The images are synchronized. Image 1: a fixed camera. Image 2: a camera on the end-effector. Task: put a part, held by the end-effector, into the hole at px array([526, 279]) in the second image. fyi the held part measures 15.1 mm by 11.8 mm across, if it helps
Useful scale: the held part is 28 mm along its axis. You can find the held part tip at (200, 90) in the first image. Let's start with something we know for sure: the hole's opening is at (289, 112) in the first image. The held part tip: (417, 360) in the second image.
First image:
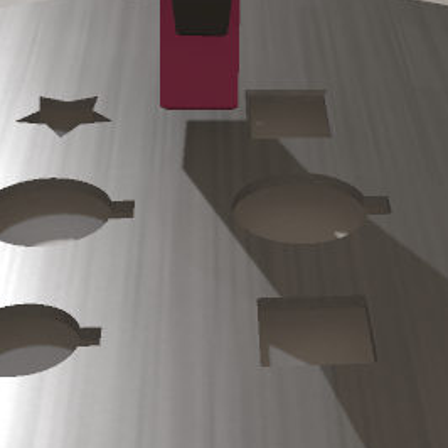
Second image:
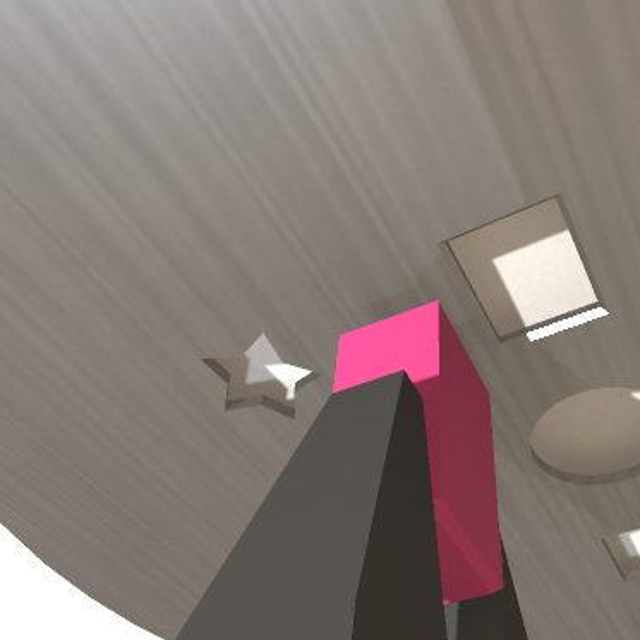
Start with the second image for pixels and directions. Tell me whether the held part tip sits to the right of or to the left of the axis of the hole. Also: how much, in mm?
Left, 12.8 mm

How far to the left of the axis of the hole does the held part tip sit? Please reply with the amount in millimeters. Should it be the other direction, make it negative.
12.8

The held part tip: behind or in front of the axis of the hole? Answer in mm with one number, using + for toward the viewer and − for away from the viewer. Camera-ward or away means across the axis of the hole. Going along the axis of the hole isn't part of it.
-6.7

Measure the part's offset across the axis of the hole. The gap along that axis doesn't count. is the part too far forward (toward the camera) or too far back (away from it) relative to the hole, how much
too far back, 6.7 mm
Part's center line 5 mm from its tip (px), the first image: (201, 62)
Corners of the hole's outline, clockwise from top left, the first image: (249, 91), (323, 91), (331, 135), (252, 136)
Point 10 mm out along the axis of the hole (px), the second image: (533, 337)
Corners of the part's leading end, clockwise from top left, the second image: (351, 333), (433, 304), (478, 385), (403, 409)
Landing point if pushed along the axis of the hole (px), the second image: (417, 333)
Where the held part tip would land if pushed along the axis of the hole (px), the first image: (200, 118)

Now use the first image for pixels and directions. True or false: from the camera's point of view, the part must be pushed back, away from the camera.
True

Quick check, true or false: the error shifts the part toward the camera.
True
